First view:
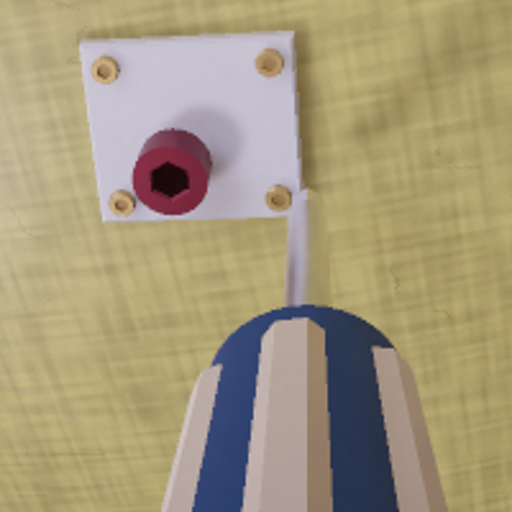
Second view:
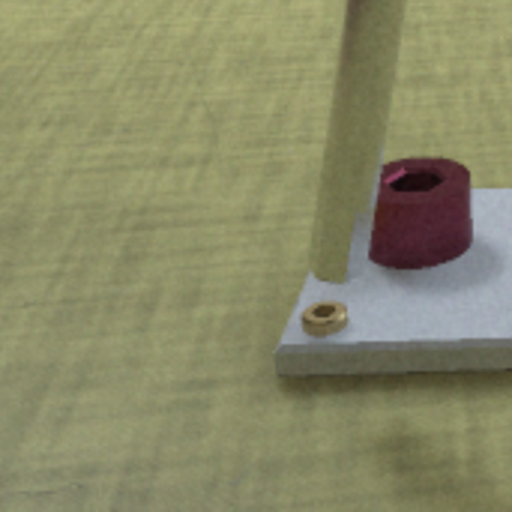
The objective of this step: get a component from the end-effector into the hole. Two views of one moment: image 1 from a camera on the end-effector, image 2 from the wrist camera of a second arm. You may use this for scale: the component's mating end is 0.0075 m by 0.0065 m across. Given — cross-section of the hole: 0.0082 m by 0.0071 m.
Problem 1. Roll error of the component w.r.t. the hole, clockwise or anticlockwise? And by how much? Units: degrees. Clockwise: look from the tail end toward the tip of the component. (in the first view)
Clockwise, 3 degrees
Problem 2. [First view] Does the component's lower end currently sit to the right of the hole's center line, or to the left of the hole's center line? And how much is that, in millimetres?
Right, 29 mm
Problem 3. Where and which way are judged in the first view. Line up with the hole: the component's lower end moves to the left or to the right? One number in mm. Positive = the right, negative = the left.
-29
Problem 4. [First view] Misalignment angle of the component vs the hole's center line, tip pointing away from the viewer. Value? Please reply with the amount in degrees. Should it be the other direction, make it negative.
10
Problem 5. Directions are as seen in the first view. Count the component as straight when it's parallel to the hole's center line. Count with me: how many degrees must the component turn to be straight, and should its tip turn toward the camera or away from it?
10 degrees, toward the camera.
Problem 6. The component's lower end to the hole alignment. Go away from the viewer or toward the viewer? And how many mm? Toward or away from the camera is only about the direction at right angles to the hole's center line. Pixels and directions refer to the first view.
Toward, 1 mm
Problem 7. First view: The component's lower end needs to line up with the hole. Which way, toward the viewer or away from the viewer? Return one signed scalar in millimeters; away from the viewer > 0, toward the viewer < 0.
-1
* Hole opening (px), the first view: (169, 181)
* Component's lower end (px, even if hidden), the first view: (307, 204)
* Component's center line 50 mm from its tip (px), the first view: (307, 291)
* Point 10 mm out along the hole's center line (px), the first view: (163, 202)
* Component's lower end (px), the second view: (335, 271)
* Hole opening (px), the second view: (415, 179)
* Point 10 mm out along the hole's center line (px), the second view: (413, 115)
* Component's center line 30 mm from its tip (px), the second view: (369, 50)
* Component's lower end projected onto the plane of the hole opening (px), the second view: (336, 277)
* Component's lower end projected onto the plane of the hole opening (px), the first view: (307, 202)
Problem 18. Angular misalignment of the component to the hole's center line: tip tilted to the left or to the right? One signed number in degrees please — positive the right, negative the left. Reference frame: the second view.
-11
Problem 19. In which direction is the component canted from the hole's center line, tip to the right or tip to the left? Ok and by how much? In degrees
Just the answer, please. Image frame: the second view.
Left, 11 degrees
